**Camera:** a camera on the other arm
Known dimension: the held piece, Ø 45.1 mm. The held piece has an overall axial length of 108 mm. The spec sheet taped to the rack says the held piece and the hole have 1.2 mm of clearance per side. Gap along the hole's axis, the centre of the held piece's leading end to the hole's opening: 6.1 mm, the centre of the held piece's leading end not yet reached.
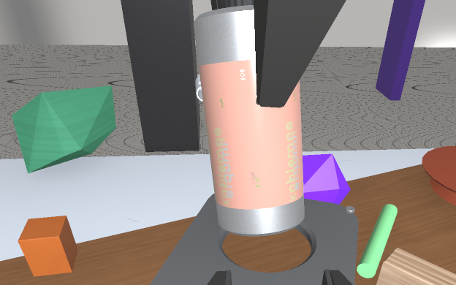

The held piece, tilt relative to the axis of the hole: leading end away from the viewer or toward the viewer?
toward

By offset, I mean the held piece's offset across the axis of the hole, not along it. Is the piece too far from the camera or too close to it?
Too far from the camera, by 6 mm.

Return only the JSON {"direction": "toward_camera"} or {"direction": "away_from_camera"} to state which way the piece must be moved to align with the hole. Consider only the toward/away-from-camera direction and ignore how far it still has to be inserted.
{"direction": "toward_camera"}

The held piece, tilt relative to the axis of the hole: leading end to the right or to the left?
right

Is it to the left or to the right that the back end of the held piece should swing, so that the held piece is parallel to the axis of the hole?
right
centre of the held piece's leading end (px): [261, 221]
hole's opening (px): [267, 238]
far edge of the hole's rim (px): [268, 212]
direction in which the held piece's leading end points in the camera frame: [0.08, 0.93, 0.36]
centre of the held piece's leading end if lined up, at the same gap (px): [267, 228]
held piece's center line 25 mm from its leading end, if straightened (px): [263, 179]
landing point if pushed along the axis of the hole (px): [261, 230]
